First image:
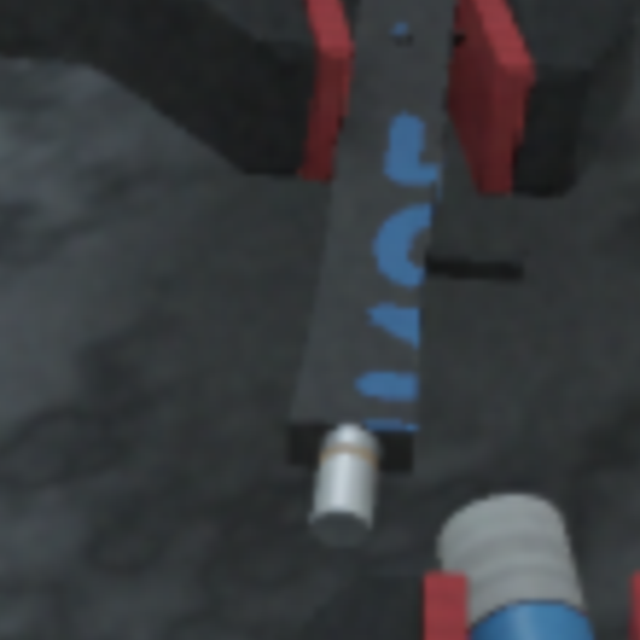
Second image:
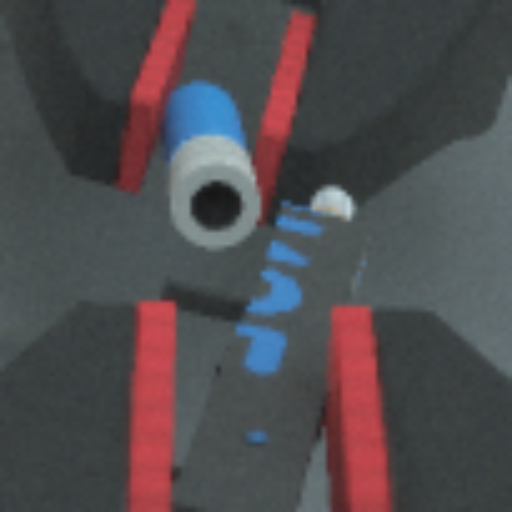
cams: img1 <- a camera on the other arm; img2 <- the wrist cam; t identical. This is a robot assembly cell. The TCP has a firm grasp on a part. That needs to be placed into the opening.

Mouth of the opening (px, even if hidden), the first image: x=500, y=536
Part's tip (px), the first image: x=340, y=529
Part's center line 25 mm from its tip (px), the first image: x=376, y=254
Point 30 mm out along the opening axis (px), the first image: x=420, y=203
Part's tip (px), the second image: x=332, y=207
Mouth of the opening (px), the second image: x=216, y=206
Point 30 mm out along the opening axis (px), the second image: x=247, y=354
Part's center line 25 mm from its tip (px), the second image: x=294, y=325
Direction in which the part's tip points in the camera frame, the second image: [0.19, -0.35, 0.92]
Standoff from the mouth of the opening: 0.6 mm
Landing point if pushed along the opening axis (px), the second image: x=331, y=204
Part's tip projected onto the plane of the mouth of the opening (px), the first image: x=342, y=536
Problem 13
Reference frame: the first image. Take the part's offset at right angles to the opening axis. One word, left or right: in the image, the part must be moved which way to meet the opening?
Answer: right
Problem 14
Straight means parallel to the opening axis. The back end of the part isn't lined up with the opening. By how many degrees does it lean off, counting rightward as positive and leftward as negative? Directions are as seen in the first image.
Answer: +13°
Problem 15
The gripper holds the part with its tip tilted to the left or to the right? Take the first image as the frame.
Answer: The tip is tilted to the left.
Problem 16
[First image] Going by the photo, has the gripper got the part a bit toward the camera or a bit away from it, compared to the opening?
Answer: A bit toward the camera, 3.2 mm.
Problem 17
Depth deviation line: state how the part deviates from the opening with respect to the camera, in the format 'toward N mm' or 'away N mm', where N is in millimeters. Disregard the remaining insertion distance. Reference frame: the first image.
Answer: toward 3.2 mm
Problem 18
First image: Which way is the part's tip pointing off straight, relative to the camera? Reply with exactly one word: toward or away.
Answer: toward
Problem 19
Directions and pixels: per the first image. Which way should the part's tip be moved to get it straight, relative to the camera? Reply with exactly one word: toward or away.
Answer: away
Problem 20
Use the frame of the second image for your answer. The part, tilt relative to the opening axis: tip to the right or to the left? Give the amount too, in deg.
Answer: Right, 13 degrees
